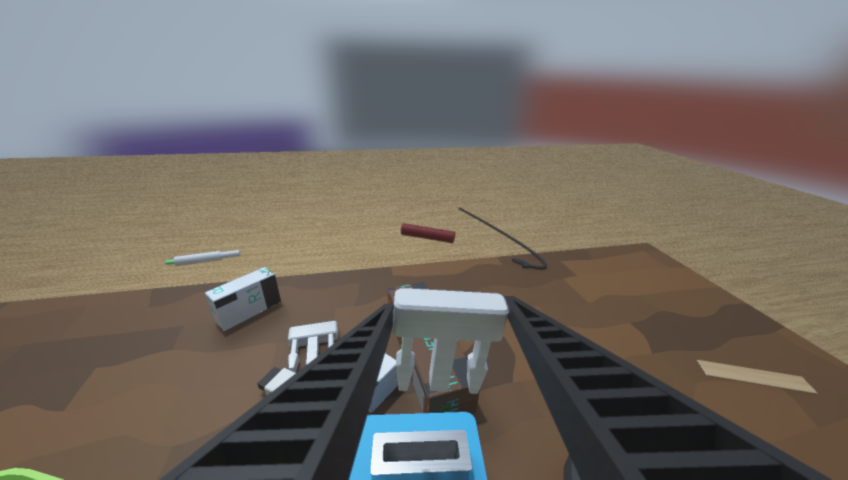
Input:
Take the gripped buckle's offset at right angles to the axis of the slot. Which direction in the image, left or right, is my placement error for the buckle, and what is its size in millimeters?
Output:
Right, 5.9 mm

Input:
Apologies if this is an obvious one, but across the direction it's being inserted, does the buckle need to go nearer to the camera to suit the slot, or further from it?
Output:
nearer

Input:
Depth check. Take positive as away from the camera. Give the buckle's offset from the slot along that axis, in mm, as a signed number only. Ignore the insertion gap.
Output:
+1.0

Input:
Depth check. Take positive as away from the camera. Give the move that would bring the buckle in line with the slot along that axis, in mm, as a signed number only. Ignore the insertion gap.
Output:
-1.0

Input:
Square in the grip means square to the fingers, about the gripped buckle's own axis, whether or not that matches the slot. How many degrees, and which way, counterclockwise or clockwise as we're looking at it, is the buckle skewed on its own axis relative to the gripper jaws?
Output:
3 degrees counterclockwise

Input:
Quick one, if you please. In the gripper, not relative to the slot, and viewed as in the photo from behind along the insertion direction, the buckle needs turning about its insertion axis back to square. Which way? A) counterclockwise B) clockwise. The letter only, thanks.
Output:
B

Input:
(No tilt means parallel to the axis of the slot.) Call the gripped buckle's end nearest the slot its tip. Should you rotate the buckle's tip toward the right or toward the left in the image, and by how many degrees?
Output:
Toward the right, 4°

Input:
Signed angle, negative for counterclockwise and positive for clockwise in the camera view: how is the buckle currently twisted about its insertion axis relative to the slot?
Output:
2°
